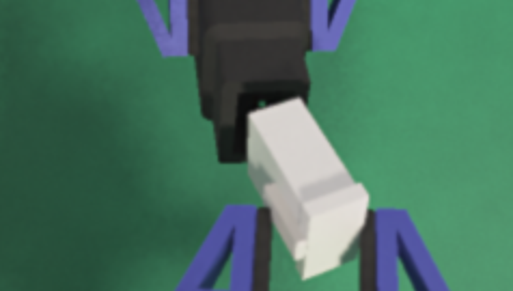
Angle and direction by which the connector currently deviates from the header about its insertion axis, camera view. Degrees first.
3° counterclockwise
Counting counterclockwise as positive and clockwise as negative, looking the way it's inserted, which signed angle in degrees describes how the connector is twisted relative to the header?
3°
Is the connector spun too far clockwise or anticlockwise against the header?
anticlockwise
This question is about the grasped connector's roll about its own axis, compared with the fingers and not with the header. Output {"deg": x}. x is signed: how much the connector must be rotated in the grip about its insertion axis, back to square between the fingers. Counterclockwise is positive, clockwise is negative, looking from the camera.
{"deg": 4}
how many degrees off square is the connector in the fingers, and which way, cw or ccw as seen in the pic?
4° cw
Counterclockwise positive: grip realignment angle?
+4°
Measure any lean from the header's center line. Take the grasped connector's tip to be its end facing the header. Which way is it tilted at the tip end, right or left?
left
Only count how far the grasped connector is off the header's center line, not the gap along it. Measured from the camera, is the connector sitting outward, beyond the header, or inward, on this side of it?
Inward
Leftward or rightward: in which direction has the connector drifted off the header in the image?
Rightward
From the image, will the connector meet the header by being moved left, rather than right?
Yes
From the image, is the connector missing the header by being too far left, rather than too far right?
No
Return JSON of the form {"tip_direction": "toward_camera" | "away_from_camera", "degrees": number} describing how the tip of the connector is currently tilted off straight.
{"tip_direction": "toward_camera", "degrees": 3}
